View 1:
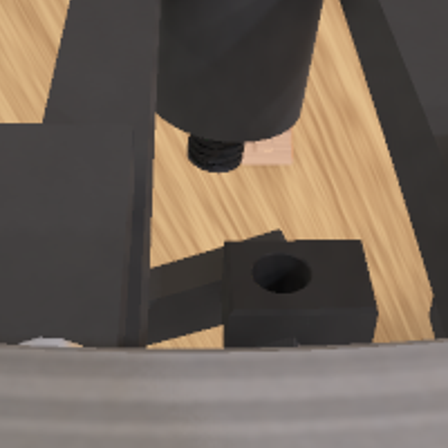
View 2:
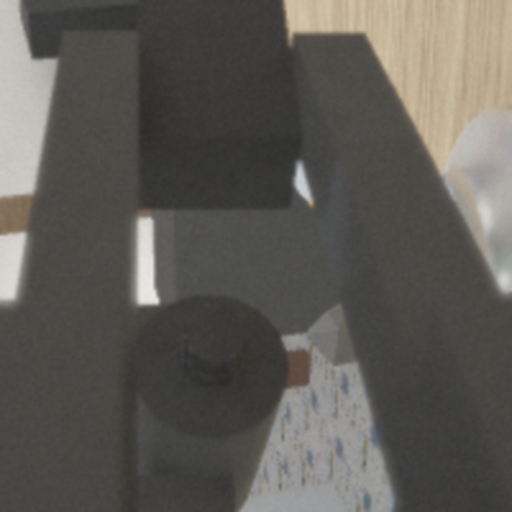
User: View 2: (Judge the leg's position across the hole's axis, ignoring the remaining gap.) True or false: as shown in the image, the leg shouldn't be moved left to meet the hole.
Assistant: False
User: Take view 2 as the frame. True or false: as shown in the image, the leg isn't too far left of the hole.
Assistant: True
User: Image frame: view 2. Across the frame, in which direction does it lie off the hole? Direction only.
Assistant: right
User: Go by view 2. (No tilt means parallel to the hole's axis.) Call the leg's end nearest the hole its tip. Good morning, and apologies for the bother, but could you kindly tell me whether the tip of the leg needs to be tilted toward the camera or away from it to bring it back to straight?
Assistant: Away
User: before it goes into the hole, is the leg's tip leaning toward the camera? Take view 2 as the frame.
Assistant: yes
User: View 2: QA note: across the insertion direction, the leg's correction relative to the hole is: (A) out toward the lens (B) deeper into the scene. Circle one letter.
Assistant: B
